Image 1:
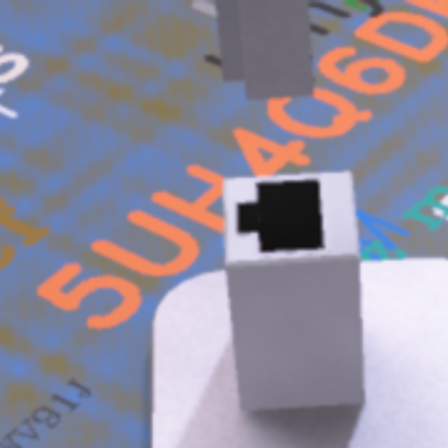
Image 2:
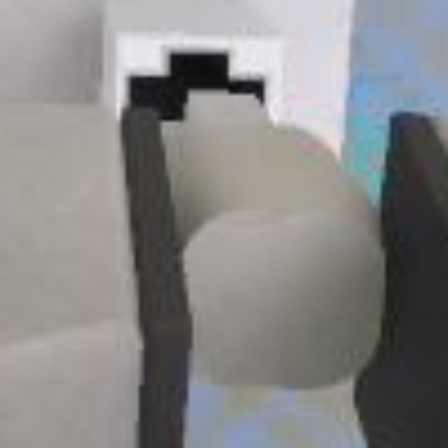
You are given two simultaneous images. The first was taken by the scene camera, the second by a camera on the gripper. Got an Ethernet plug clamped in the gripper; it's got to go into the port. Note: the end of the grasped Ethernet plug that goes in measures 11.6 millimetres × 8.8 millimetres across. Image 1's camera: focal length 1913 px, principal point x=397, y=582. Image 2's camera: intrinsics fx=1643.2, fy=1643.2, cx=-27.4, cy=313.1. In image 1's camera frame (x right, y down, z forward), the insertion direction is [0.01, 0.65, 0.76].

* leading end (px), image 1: x=278, y=65
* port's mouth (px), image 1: x=289, y=215
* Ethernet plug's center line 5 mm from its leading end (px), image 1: x=275, y=21
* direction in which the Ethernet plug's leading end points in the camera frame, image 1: [0.02, 0.65, 0.76]
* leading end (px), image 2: x=216, y=162
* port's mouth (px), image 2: x=195, y=115
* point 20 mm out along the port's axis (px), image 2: x=219, y=168
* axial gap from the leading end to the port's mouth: 19 mm
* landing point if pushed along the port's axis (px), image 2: x=193, y=114
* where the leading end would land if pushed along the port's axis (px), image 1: x=288, y=216

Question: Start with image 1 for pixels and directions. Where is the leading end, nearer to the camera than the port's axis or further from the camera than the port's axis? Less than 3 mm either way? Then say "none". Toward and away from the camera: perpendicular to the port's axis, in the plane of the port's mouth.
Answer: none

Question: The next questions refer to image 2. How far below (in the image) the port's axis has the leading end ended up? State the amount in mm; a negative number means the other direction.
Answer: 0
